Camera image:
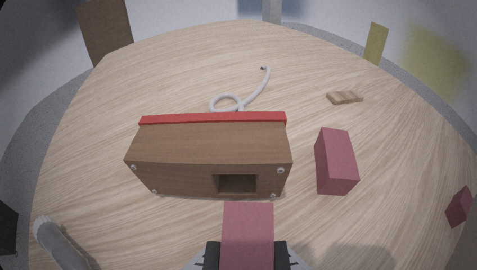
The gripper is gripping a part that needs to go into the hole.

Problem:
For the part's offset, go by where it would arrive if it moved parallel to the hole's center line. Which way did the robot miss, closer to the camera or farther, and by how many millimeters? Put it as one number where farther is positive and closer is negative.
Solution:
+3 mm
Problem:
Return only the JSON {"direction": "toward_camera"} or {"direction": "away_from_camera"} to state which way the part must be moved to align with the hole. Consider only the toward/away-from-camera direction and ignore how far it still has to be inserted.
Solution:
{"direction": "toward_camera"}
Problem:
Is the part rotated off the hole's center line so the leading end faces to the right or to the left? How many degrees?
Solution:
2 degrees right
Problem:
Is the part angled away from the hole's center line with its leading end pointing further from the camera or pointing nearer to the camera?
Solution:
nearer
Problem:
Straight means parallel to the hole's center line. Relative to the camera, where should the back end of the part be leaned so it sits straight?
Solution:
Toward the camera
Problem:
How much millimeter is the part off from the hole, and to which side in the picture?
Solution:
7 mm to the right
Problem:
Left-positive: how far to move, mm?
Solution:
7 mm
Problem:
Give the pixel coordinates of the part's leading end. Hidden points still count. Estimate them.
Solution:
(248, 207)
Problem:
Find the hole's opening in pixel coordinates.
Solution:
(236, 186)
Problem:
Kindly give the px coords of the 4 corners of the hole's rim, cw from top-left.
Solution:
(211, 175), (258, 175), (256, 194), (218, 194)
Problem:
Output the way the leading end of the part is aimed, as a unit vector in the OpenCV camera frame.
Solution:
[0.04, -0.80, 0.60]
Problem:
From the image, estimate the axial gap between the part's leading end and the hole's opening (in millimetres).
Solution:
12
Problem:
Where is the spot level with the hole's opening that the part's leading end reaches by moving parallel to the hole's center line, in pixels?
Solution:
(248, 188)
